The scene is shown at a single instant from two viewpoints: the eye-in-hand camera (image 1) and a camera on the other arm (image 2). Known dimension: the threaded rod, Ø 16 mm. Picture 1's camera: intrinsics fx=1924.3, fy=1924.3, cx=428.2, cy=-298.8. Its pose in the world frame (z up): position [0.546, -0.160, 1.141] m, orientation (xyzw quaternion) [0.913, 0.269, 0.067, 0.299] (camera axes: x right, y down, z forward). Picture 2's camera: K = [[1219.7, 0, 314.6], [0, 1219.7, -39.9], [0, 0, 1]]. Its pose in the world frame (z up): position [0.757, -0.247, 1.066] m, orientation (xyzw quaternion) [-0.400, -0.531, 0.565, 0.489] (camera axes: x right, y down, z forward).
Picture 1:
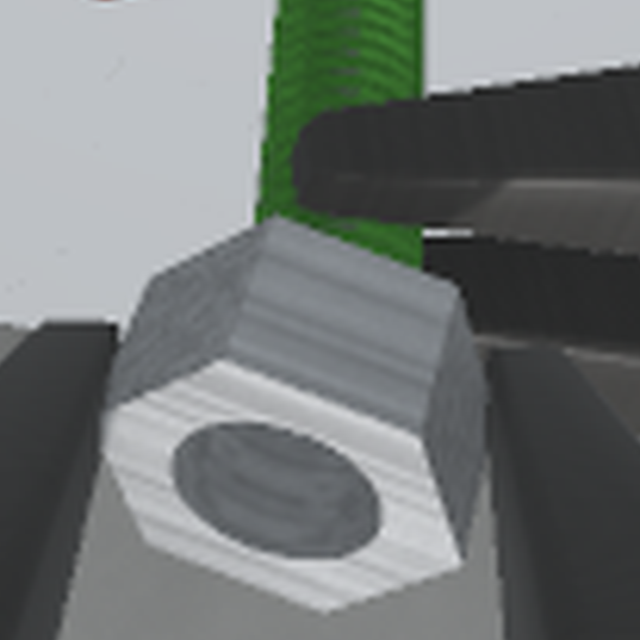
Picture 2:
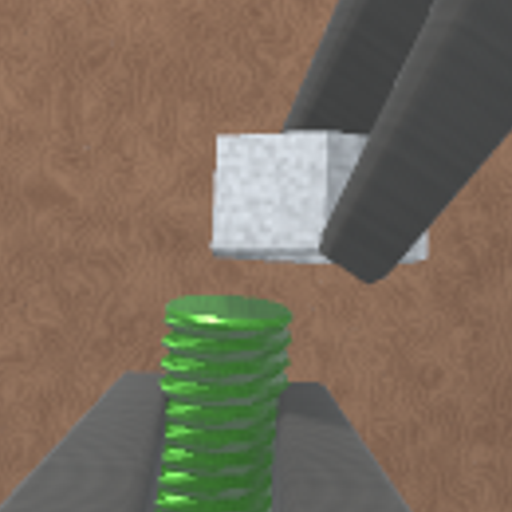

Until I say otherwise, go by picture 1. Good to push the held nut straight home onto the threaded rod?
No. Tilt the held nut's tail end 12° to the right, pivoting on its leading end. Move the held nut 1 mm to the right and 11 mm further from the camera. Then push it straight on.
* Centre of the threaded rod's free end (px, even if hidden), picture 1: [331, 360]
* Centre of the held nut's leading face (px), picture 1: [323, 342]
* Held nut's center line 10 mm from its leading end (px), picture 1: [289, 451]
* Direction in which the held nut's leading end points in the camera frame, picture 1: [0.21, -0.54, 0.81]
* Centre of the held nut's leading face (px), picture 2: [315, 258]
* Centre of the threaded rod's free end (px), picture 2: [229, 306]
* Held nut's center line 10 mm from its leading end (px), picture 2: [318, 177]
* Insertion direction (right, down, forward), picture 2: [-0.07, 0.99, -0.09]
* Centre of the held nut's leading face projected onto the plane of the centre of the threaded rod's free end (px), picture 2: [312, 306]
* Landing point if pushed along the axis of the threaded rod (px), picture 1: [326, 281]
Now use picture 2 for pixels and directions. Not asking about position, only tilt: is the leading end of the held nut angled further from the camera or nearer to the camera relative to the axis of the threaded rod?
Nearer
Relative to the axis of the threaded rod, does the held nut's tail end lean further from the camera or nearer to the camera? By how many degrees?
12° further
